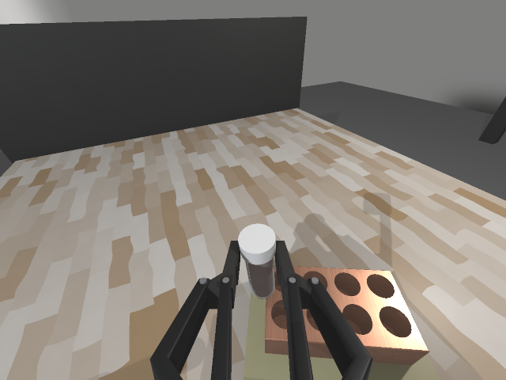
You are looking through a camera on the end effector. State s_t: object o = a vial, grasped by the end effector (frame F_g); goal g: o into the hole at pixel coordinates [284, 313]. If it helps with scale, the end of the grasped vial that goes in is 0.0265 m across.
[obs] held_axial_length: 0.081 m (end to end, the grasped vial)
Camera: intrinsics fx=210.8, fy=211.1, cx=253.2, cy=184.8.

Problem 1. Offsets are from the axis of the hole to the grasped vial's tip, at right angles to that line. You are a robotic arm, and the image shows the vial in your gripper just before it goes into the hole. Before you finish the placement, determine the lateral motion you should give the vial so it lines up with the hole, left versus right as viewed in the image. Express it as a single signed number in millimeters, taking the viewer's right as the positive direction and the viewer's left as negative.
+23.6 mm

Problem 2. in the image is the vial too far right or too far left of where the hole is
too far left

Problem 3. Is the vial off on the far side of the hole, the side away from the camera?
Yes

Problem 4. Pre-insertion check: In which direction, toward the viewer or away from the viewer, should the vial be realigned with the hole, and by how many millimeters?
Toward the viewer, 21.3 mm

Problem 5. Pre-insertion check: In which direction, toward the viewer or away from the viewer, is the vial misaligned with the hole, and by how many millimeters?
Away from the viewer, 21.3 mm

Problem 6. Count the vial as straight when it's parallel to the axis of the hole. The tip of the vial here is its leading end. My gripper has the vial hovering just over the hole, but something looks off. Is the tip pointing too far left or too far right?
Too far right.

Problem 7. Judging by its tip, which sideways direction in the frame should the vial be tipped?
Left
